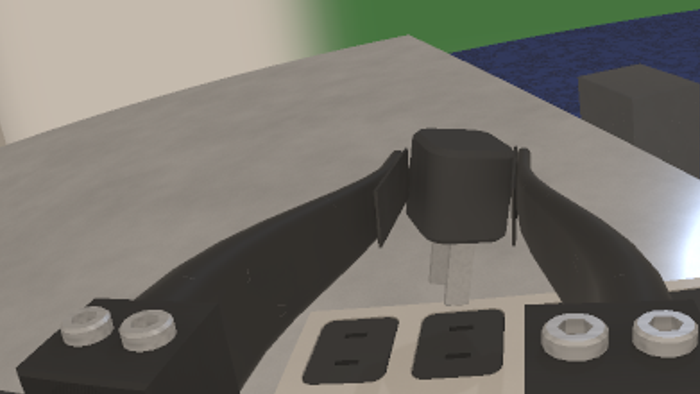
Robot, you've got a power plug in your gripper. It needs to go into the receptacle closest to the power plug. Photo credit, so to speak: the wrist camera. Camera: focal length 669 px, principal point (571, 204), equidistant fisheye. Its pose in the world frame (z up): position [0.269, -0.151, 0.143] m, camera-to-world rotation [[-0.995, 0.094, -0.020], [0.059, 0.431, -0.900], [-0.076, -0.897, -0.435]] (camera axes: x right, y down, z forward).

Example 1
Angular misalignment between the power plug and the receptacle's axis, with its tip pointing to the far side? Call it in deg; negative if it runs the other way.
-4.7
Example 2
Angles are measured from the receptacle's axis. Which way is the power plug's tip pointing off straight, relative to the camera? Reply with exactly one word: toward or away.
toward
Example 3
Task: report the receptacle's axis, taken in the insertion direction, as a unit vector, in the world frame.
[0.00, 0.00, -1.00]
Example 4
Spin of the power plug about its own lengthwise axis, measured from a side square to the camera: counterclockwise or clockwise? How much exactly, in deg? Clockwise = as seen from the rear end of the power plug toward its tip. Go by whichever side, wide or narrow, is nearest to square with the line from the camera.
21.3° counterclockwise
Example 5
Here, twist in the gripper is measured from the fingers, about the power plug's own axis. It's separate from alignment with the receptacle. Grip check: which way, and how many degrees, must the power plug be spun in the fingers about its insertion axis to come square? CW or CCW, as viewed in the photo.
CW 25.0°
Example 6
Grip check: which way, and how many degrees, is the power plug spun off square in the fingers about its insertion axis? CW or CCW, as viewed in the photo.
CCW 25.0°
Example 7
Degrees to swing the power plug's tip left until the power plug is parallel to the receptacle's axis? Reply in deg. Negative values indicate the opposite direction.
-14.9
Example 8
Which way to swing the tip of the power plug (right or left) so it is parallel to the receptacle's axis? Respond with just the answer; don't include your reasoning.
right
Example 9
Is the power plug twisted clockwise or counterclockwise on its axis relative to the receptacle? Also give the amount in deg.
24.9° counterclockwise
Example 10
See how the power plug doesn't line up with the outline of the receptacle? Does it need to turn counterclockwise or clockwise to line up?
clockwise
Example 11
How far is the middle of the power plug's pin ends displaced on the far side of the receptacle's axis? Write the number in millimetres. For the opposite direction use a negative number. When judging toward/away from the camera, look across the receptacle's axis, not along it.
-1
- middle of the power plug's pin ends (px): (448, 293)
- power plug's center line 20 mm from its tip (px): (454, 222)
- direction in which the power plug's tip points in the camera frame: [-0.15, 0.94, 0.30]
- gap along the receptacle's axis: 17 mm
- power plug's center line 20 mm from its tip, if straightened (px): (434, 226)
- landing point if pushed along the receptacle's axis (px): (458, 345)
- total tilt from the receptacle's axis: 15.6°
